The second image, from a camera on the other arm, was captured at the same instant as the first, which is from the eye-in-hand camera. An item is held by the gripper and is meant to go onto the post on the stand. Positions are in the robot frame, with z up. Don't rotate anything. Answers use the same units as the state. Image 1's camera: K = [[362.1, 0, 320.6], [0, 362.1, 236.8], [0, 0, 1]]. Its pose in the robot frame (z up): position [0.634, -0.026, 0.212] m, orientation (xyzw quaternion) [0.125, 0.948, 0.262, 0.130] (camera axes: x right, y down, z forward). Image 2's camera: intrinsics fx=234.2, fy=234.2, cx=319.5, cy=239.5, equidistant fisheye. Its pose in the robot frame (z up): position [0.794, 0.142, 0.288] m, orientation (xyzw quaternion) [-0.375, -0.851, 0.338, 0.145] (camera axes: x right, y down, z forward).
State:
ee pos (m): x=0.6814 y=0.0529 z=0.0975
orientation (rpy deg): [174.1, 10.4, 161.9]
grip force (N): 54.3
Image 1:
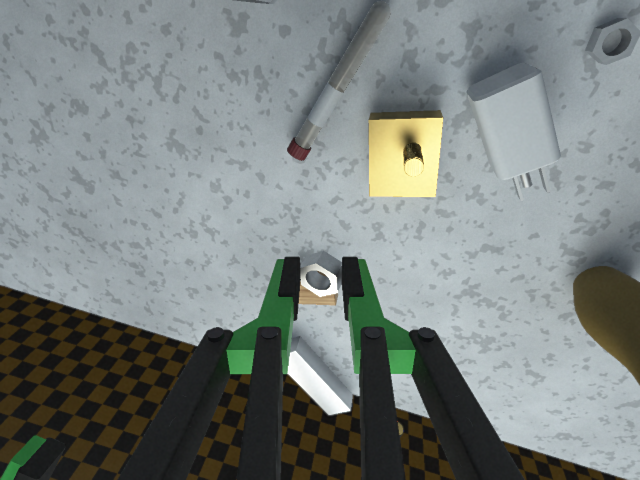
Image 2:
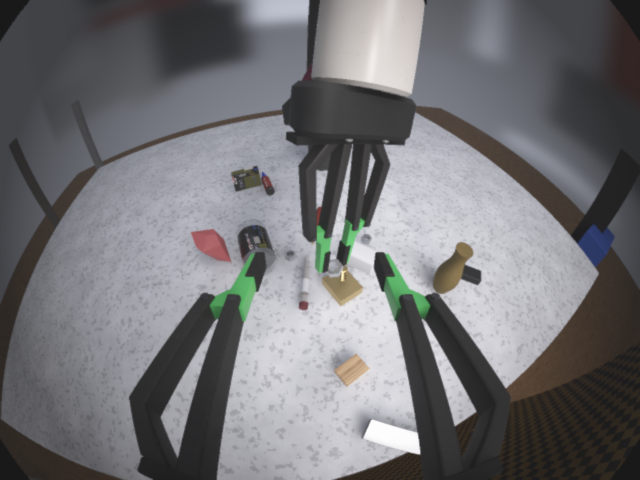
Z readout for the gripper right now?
0.0975 m
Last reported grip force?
54.3 N
